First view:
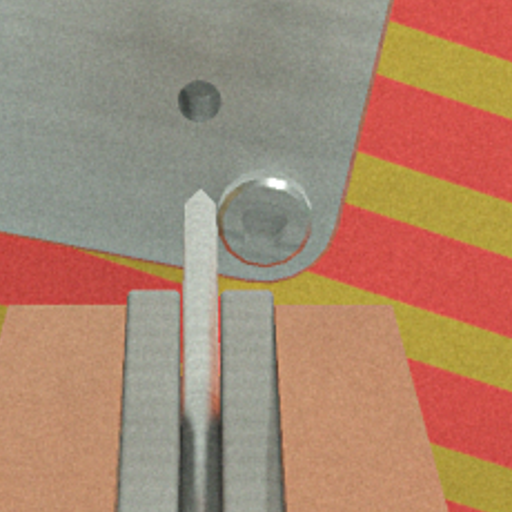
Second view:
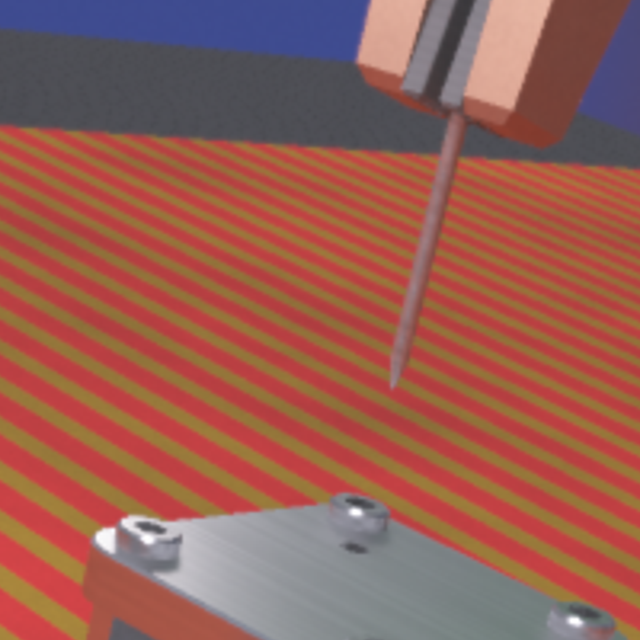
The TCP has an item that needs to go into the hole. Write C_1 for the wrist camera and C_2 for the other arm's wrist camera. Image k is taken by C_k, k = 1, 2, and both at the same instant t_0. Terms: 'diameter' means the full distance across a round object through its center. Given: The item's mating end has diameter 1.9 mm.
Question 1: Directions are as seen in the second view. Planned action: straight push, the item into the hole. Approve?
Yes. It's lined up and straight, so guide it straight in.
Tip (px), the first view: (200, 191)
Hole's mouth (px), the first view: (199, 101)
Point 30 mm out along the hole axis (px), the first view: (197, 267)
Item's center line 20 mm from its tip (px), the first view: (200, 334)
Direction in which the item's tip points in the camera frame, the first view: [0.00, -0.29, 0.96]
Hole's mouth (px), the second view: (354, 548)
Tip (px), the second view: (392, 388)
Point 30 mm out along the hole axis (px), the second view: (420, 273)
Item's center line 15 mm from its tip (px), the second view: (426, 248)
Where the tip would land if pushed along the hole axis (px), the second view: (354, 547)
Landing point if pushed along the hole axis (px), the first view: (201, 103)
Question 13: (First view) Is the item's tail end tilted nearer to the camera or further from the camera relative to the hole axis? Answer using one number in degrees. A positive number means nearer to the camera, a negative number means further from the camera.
-1.4
